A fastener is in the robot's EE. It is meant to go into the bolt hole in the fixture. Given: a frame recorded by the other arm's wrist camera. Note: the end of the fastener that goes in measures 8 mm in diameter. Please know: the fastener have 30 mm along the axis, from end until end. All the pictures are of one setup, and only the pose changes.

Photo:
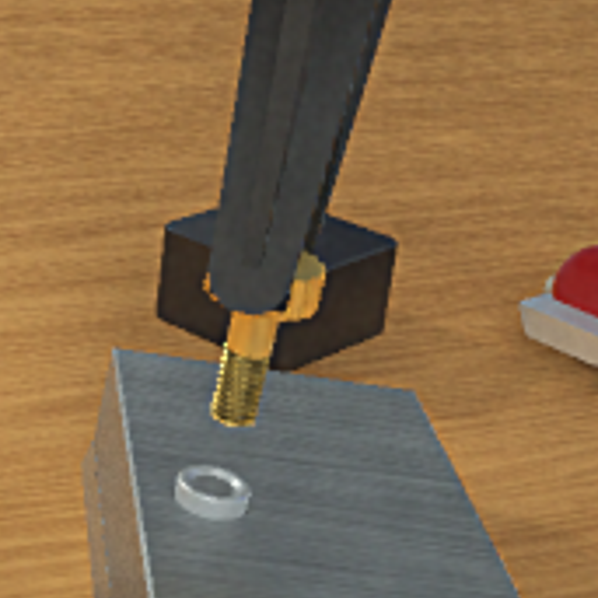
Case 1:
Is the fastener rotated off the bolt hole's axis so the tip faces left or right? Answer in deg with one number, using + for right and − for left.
0
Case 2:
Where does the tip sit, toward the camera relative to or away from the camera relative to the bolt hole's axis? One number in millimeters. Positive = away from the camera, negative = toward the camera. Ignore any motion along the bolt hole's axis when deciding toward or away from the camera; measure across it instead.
3.2
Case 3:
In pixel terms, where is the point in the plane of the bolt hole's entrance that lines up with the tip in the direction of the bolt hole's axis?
(218, 474)
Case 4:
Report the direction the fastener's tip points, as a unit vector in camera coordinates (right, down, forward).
[-0.14, 0.91, 0.39]

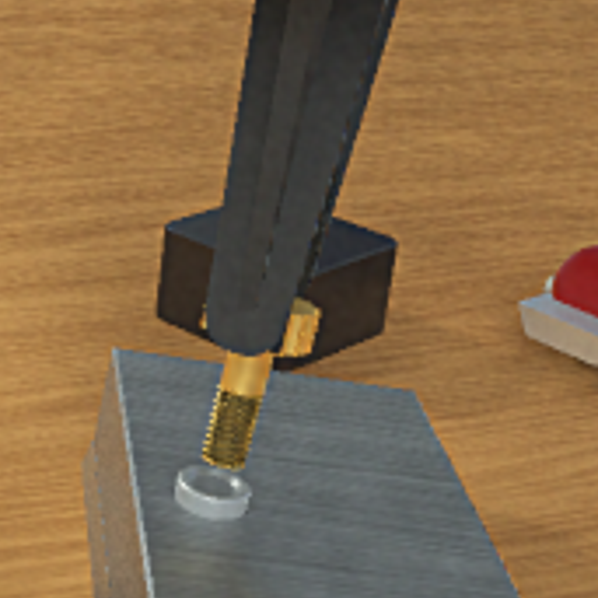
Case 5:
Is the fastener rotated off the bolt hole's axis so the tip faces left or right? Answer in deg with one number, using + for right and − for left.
-1
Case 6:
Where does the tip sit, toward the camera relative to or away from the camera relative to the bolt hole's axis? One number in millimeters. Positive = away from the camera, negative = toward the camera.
2.1
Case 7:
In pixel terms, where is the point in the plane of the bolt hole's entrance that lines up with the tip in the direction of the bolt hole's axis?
(219, 477)
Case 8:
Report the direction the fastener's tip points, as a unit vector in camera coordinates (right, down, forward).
[-0.21, 0.95, 0.23]

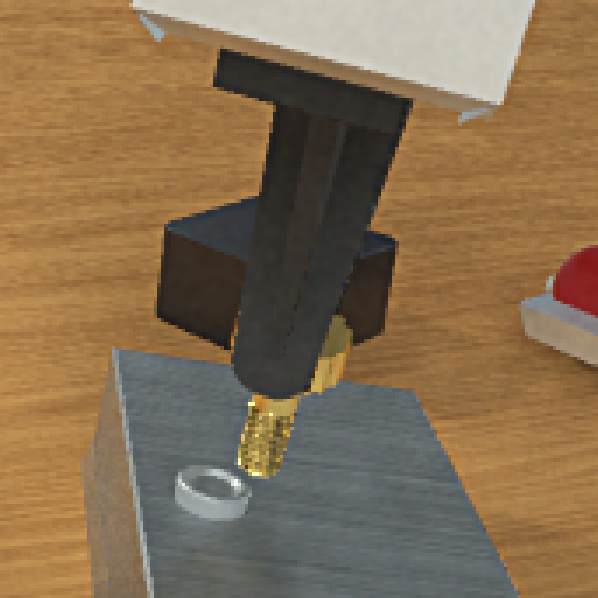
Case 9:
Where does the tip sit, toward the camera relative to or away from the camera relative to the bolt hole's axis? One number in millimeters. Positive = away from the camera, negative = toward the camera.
6.1
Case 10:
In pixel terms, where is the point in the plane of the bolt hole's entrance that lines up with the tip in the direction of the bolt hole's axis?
(255, 476)
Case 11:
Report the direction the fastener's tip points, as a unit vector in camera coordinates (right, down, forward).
[-0.10, 0.82, 0.56]

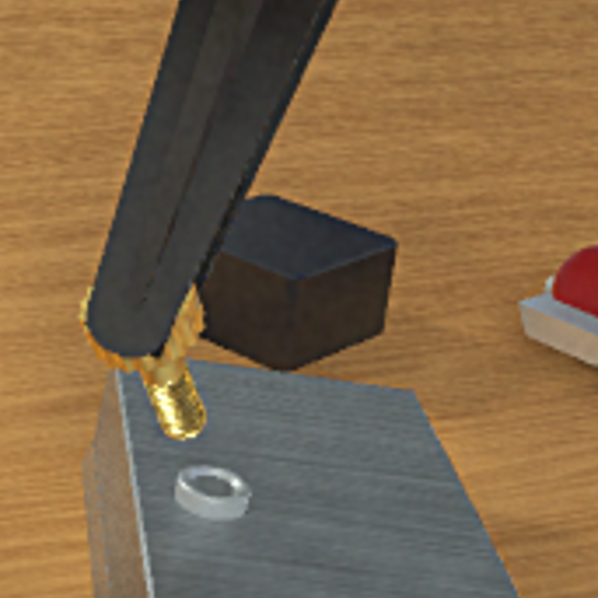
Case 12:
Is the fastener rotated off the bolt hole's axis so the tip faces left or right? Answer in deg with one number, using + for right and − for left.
23
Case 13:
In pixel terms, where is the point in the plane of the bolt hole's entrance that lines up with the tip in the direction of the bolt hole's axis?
(173, 476)
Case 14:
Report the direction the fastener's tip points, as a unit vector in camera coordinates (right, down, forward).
[0.35, 0.71, 0.61]

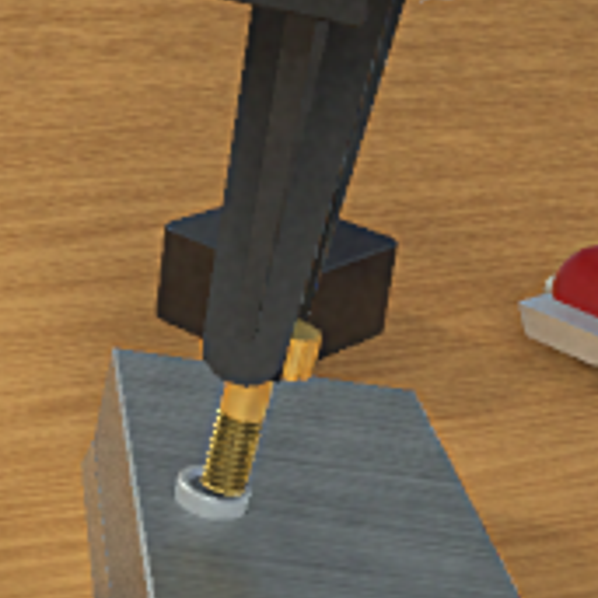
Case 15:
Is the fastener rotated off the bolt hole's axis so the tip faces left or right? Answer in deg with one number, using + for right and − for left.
-1
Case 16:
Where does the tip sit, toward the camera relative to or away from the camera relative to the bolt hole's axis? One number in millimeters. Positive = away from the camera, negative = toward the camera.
-4.0
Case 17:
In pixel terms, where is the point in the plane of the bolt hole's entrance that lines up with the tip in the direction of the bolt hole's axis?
(220, 494)
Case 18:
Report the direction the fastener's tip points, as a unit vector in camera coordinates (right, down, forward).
[-0.20, 0.95, 0.25]

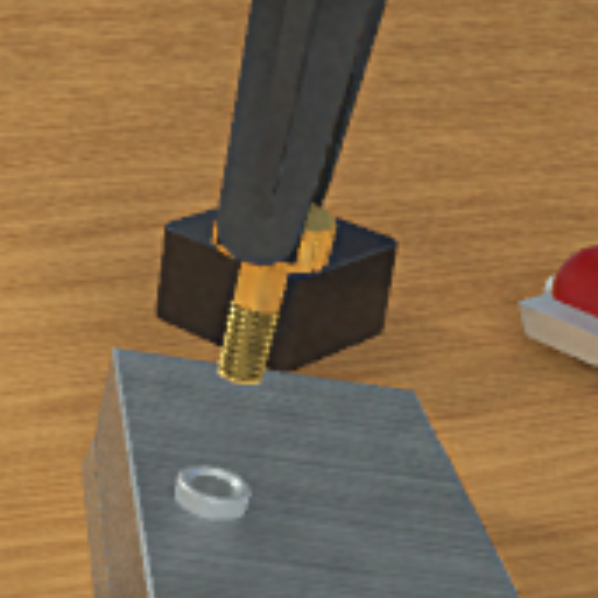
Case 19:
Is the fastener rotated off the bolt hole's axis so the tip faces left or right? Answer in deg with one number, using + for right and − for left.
0
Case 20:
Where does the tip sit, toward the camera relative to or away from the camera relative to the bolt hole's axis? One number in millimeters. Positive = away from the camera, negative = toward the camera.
0.0
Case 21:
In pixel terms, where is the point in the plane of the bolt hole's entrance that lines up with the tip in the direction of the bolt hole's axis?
(214, 482)
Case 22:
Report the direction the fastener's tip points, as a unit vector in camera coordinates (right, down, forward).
[-0.15, 0.91, 0.38]

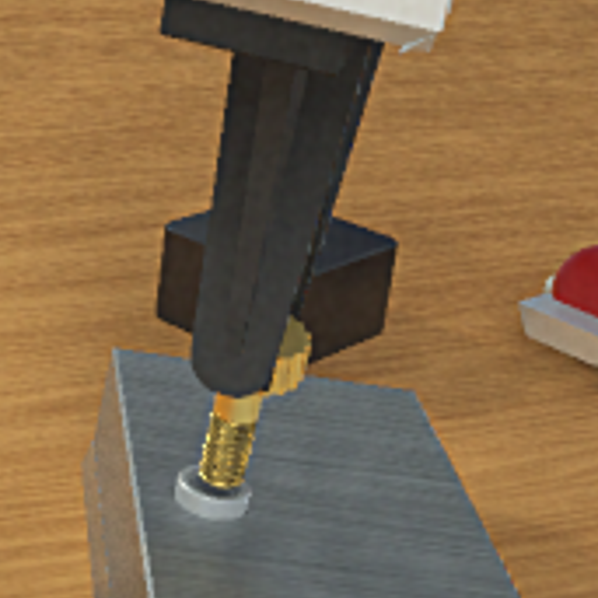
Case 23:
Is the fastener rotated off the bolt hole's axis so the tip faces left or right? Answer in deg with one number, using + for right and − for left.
0
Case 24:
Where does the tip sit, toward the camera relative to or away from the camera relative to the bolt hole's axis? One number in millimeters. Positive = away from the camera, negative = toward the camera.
1.8
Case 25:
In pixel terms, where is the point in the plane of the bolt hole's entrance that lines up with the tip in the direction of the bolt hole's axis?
(220, 478)
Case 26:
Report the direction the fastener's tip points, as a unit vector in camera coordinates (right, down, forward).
[-0.11, 0.87, 0.49]

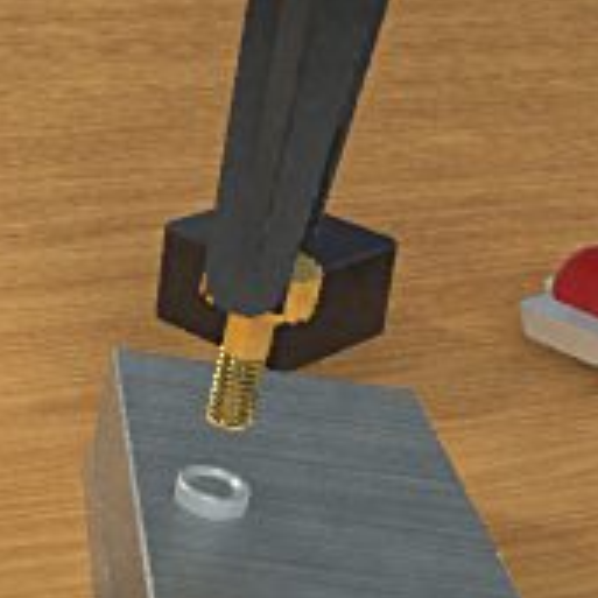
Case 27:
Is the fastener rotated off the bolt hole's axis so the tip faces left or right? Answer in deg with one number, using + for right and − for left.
0
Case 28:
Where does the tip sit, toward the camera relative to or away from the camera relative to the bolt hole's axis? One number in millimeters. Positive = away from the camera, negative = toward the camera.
1.4
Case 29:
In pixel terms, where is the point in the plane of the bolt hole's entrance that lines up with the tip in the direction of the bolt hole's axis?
(214, 478)
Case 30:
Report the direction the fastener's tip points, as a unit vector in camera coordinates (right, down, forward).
[-0.15, 0.91, 0.38]
